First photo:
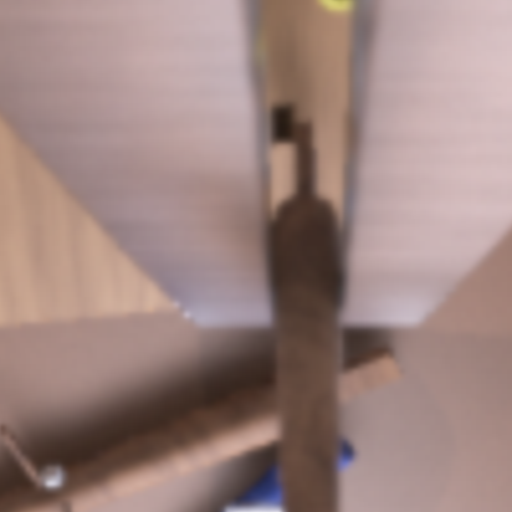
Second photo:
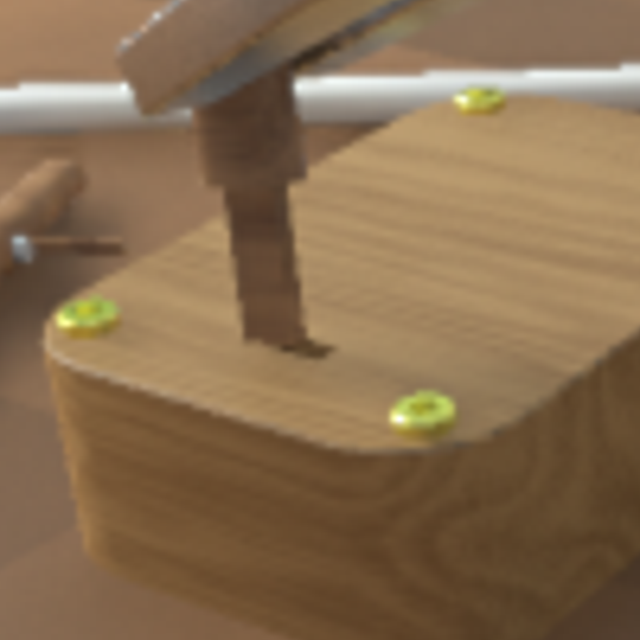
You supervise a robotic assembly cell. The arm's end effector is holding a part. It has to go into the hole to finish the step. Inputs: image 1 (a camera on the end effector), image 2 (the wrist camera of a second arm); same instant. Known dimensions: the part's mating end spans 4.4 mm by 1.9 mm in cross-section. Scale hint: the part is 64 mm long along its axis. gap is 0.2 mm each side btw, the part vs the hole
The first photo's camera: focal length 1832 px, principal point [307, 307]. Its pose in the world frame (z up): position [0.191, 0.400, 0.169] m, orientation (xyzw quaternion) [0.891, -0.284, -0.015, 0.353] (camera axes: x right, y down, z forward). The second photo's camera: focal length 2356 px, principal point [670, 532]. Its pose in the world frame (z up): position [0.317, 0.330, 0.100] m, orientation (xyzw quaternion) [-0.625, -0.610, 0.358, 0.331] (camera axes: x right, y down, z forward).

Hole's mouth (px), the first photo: [283, 124]
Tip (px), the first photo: [305, 137]
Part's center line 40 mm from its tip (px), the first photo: [309, 456]
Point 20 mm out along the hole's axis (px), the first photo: [318, 246]
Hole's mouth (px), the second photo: [304, 347]
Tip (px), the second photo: [275, 341]
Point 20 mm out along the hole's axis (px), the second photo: [269, 99]
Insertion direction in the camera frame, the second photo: [0.04, 0.85, 0.52]
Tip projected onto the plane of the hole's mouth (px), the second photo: [277, 356]
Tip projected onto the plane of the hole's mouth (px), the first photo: [303, 130]
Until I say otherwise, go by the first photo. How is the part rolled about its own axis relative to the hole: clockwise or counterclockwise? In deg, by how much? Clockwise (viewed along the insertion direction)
Unclear from this view: probably between 13.0 degrees clockwise and 16.0 degrees counterclockwise. A closer look or another angle would help.
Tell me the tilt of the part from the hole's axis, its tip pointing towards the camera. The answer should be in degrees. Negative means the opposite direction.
5.4
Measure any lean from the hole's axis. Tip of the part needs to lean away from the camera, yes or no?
Yes
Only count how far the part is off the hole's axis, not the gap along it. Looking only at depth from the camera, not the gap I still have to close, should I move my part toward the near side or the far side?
Toward the near side.
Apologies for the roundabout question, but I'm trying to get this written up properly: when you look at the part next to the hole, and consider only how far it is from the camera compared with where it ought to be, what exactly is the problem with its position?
It's too far from the camera
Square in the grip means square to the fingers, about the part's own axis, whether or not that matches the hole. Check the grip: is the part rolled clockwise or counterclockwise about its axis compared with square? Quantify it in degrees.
Hard to tell from this view: somewhere between 17.0 degrees clockwise and 12.0 degrees counterclockwise. I'd look again from closer, or from another side.
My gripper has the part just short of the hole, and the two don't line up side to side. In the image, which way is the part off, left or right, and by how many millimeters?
Right, 1.7 mm
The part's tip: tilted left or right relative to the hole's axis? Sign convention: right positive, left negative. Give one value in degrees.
10.9
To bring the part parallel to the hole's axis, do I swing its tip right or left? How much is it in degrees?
Left, 10.9 degrees
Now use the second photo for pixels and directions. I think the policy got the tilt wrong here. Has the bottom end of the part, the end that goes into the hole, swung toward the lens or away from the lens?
toward
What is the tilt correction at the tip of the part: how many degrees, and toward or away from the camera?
12.1° away from the camera
